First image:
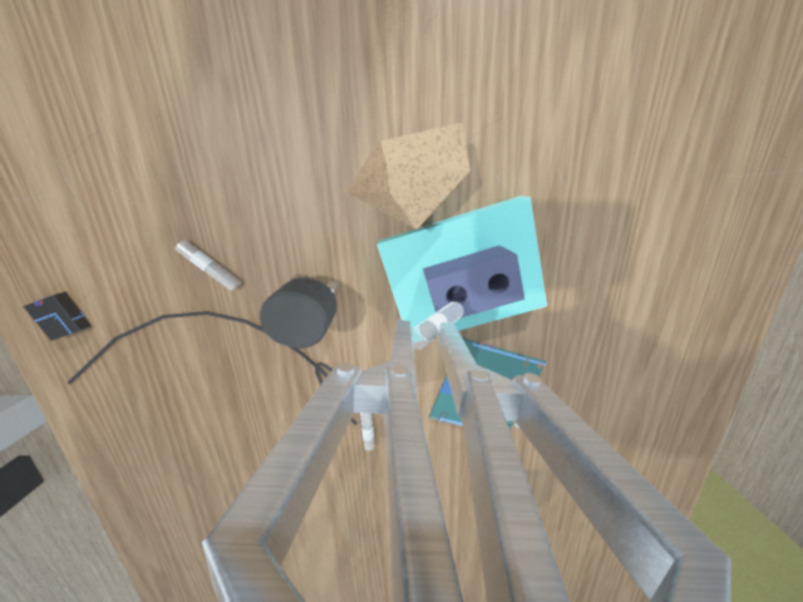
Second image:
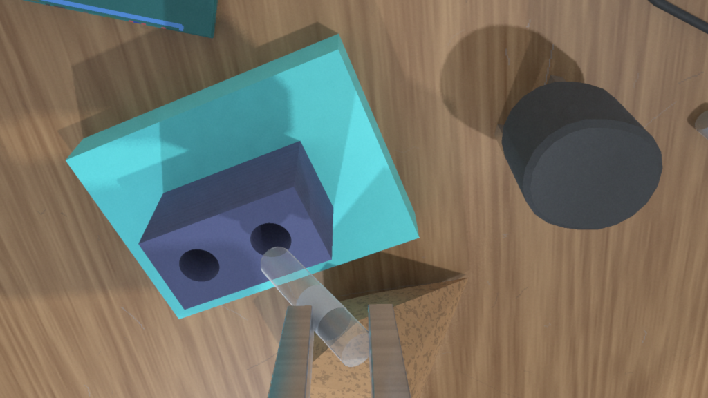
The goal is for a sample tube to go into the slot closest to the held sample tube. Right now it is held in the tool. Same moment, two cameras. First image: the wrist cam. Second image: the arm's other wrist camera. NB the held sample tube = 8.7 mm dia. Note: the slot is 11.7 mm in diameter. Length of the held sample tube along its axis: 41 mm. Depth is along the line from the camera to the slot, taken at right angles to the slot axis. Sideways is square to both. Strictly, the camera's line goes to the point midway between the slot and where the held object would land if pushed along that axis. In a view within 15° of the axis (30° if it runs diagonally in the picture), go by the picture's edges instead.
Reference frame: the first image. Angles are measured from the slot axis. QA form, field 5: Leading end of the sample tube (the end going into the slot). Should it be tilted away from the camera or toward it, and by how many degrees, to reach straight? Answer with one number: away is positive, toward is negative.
-18.8°

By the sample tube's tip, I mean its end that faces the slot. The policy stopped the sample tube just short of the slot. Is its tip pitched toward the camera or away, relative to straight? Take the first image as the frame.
Its tip is pitched away from the camera.

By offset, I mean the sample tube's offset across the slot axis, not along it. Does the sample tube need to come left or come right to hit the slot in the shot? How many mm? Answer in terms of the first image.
Right, 3.6 mm

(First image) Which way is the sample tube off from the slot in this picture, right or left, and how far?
Left, 3.6 mm

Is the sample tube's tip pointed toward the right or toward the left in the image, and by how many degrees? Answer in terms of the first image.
Toward the right, 26.6°

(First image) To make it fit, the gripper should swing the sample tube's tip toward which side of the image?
Left

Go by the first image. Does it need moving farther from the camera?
No.

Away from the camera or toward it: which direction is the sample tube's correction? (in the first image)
Toward the camera.
